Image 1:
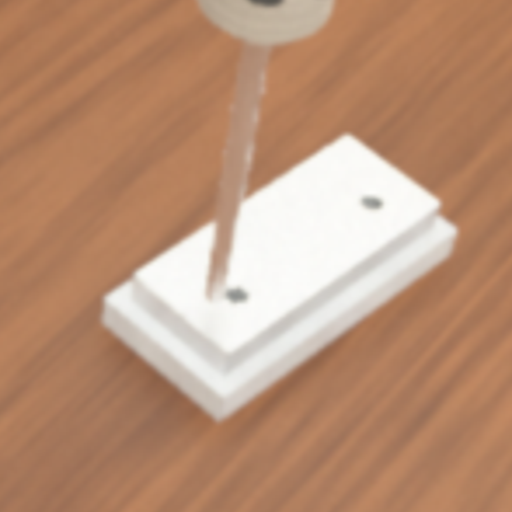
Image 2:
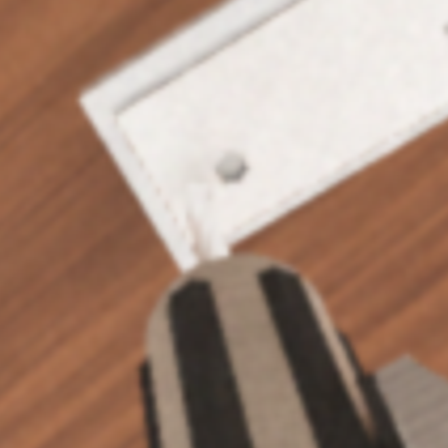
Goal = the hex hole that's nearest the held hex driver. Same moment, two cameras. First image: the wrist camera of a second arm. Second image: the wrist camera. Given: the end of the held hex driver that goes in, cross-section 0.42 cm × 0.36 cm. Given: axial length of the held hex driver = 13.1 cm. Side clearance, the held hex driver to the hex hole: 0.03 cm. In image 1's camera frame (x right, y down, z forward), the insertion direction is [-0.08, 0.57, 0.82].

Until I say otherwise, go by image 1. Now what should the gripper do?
Move the held hex driver 4 mm to the right and 5 mm away from the viewer. Then slide it straight in.
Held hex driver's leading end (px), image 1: (214, 296)
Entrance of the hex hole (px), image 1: (236, 293)
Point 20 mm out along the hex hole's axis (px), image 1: (250, 213)
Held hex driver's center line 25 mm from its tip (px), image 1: (231, 194)
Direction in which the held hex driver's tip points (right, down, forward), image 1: [-0.08, 0.56, 0.82]
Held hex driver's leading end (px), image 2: (195, 194)
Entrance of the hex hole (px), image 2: (231, 167)
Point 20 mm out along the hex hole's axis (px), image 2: (244, 201)
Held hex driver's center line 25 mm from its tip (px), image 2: (208, 242)
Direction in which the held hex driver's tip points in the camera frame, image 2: [0.07, -0.40, 0.91]
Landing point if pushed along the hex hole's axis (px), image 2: (193, 189)
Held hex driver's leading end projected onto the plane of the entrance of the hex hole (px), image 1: (212, 309)

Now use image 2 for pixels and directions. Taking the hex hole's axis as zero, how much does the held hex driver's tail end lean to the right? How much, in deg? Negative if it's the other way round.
0

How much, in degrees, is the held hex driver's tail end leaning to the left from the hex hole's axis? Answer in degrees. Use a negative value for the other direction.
0
